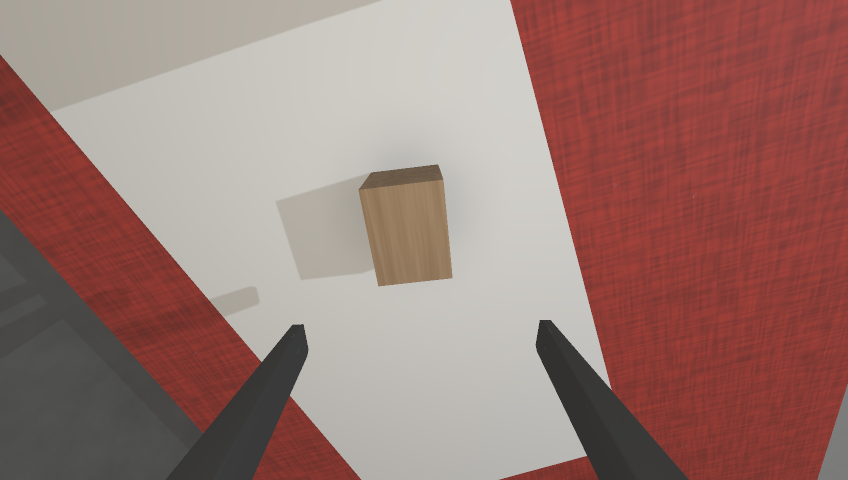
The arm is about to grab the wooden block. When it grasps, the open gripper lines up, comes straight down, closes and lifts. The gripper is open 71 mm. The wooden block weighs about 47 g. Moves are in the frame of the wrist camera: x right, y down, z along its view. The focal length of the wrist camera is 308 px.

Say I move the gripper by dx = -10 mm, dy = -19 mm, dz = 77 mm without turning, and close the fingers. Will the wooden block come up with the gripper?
Yes

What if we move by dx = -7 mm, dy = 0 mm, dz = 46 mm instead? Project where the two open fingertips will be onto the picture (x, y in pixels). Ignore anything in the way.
[329, 305] and [485, 302]

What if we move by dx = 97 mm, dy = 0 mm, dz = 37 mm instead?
[566, 309] and [731, 306]

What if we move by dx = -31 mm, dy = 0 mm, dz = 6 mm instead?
[218, 331] and [435, 327]
